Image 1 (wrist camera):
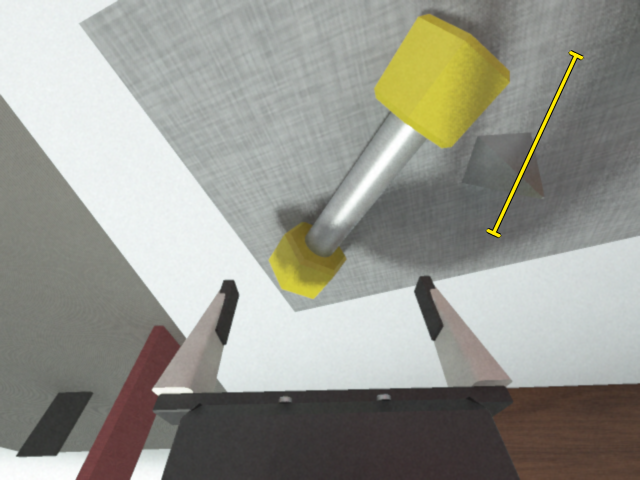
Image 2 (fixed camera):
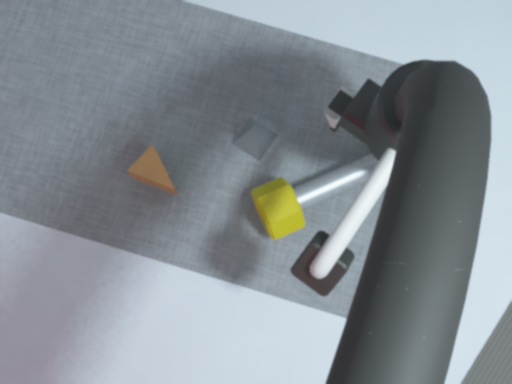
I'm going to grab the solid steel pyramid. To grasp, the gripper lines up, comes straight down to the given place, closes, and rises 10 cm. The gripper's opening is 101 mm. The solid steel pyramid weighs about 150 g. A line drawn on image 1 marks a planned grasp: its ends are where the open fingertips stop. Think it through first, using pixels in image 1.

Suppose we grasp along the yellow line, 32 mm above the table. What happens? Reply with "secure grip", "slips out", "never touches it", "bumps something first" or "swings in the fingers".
Open fingertips: (576, 55) and (493, 233)
Way in: clear.
The fingers overlap it by 18 mm from their tips.
Width at the pads: 12 mm
Once gripped, the pads press on it about 20° from head-on.
Weight: about 150 g
Center of mass: (504, 167), 2 mm horizontally from the middle of where it's gripped
The pads can hold that.
Answer: secure grip
